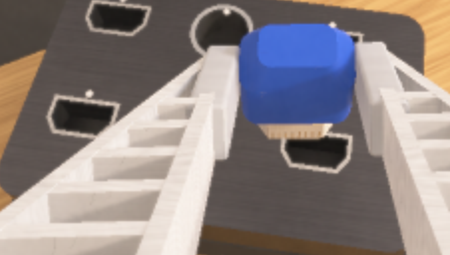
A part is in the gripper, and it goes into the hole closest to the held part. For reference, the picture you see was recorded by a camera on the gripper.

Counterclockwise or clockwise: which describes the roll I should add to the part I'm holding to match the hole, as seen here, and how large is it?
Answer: Clockwise, 10°.
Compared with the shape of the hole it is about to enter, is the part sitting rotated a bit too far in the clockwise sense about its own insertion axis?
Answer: No
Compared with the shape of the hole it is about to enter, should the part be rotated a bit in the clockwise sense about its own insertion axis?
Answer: Yes
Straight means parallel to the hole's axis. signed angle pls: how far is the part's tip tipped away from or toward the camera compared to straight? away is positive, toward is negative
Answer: -3°
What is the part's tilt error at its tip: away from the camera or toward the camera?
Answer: The tip is off by 3° toward the camera.
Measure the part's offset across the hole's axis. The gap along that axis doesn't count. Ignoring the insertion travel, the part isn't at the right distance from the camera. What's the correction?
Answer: Move it farther from the camera.
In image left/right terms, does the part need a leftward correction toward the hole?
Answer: No
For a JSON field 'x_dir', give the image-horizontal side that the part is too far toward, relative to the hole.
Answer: left
